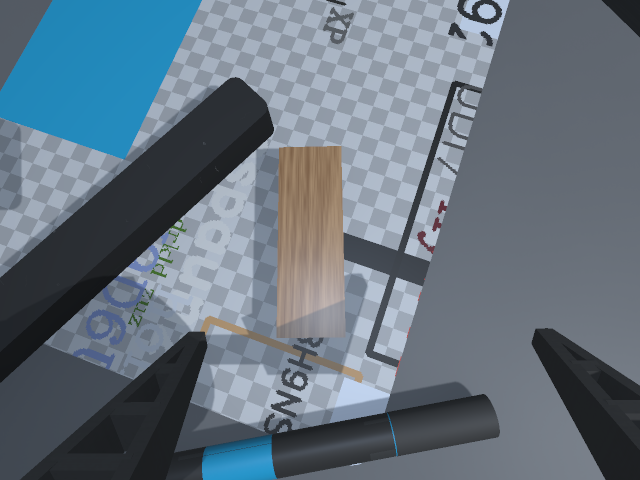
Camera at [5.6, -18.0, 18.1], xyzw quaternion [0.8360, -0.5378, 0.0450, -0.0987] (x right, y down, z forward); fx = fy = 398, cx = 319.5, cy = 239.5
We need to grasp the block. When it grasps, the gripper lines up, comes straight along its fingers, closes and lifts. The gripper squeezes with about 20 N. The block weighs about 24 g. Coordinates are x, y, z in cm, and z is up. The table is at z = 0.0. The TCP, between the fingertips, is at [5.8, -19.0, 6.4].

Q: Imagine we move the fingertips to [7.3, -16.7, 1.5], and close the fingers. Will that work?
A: Yes

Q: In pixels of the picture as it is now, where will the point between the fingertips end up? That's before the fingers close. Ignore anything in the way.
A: [320, 277]

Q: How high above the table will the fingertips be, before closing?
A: 1.5 cm
